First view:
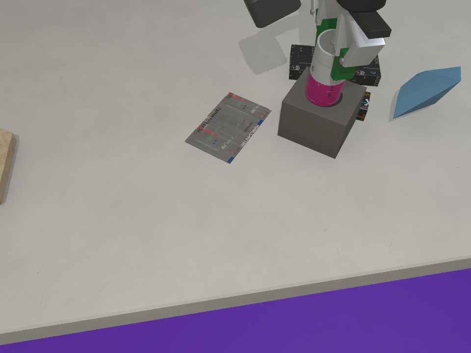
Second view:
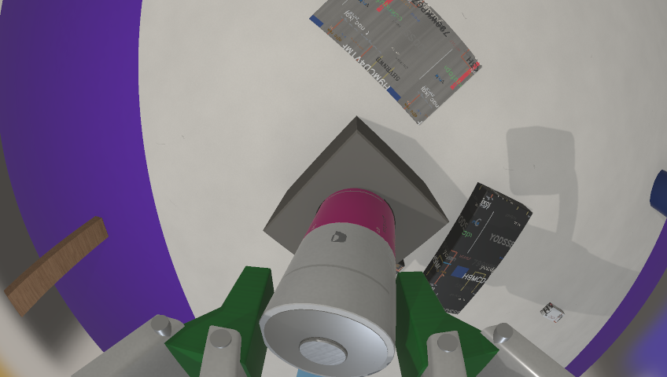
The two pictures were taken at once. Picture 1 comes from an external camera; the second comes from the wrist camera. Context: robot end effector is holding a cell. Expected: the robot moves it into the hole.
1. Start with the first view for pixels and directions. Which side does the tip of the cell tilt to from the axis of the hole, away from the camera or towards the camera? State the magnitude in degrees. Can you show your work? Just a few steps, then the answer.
Tip at [322, 92]
30 mm back along its center line: [329, 69]
If it were straight, that would be at [328, 67]
The difference has a component of 2.2 px towards the camera
At about 0.73 px/mm, that's 2.2 / 0.73 = 3.0 mm
Its back end leans asin(3.0 / 30) = 6° that way, so its tip points away from the camera
Final answer: 6° away
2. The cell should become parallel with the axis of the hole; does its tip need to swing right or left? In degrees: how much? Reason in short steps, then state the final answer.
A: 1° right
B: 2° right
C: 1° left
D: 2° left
Tip at [322, 92]
30 mm back along its center line: [329, 69]
If it were straight, that would be at [328, 67]
The difference has a component of 1.5 px right
At about 1.15 px/mm, that's 1.5 / 1.15 = 1.3 mm
Its back end leans asin(1.3 / 30) = 2° that way, so its tip points left
Final answer: B
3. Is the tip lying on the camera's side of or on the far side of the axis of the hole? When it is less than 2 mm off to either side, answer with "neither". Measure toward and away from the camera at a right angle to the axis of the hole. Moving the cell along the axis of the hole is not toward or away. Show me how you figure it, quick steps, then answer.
The first view: tip at [322, 92], hole at [323, 94]
The second view: tip at [355, 223], hole at [354, 226]
Let g be the gap along the axis, d the offset away from the first view's camera, and s the offset to the right in the first view
s ≈ -1.9 mm
In the first view it looks 0.7 mm out along the axis: 0.75 g + 0.66 d = 0.7
In the second view it looks 0.2 mm across the axis (right is positive): 0.86 d - 0.5 s = 0.2
Solving: g = 1.7 mm, d = -0.9 mm
Final answer: neither
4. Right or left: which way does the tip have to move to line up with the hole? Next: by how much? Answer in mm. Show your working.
Tip at [322, 92], hole at [323, 94]
Gap along the axis ≈ 1.7 mm
Pushed straight in, it lands at [321, 94]
Its miss has a component of 2.1 px left
Scale that way ≈ 1.07 px/mm
Offset = 2.1 / 1.07 = 2.0 mm
Final answer: 2.0 mm right
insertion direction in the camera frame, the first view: [-0.01, 0.59, 0.81]
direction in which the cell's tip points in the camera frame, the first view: [-0.02, 0.50, 0.87]
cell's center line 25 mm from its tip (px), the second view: [346, 260]
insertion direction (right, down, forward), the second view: [0.08, -0.39, 0.92]
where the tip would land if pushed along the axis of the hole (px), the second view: [355, 221]
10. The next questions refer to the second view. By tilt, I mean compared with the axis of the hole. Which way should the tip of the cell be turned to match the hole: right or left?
Left
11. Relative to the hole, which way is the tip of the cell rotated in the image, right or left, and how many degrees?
Right, 6 degrees
